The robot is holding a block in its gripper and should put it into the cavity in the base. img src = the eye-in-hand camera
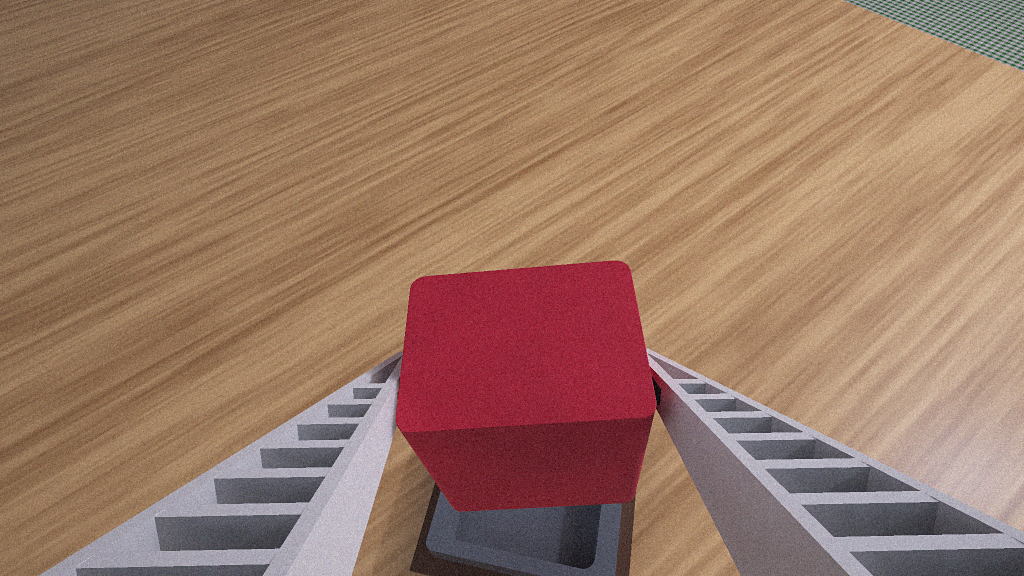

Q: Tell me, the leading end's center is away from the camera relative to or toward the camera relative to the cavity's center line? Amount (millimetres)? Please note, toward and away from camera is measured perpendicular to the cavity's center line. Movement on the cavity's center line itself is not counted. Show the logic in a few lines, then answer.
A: Leading end at [538, 438], cavity at [530, 496]
Gap along the axis ≈ 68.5 mm
Pushed straight in, it lands at [539, 499]
Its miss has a component of 2.8 px toward the camera
Scale that way ≈ 2.41 px/mm
Offset = 2.8 / 2.41 = 1.2 mm
Answer: toward, 1.2 mm
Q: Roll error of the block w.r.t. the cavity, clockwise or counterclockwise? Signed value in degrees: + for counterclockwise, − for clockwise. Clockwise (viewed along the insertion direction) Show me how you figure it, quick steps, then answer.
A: Across its leading end, its midline runs from [452, 444] to [626, 433]
Matched to the cavity, that would run from [455, 424] to [627, 453]
So it's rolled about 14° counterclockwise
Answer: 14
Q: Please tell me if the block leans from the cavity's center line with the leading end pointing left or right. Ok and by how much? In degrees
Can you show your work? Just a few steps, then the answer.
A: Leading end at [538, 438]
50 mm back along its center line: [525, 364]
If it were straight, that would be at [538, 364]
The difference has a component of 12.5 px left
At about 3.93 px/mm, that's 12.5 / 3.93 = 3.2 mm
Its back end leans asin(3.2 / 50) = 4° that way, so its leading end points right
Answer: right, 4°
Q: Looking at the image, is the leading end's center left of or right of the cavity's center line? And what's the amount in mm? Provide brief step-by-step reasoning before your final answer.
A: Leading end at [538, 438], cavity at [530, 496]
Gap along the axis ≈ 68.5 mm
Pushed straight in, it lands at [539, 499]
Its miss has a component of 8.6 px right
Scale that way ≈ 2.34 px/mm
Offset = 8.6 / 2.34 = 3.7 mm
Answer: right, 3.7 mm
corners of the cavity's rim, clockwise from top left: [476, 432], [606, 458], [593, 571], [448, 538]
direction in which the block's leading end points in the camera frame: [0.11, 0.60, 0.80]
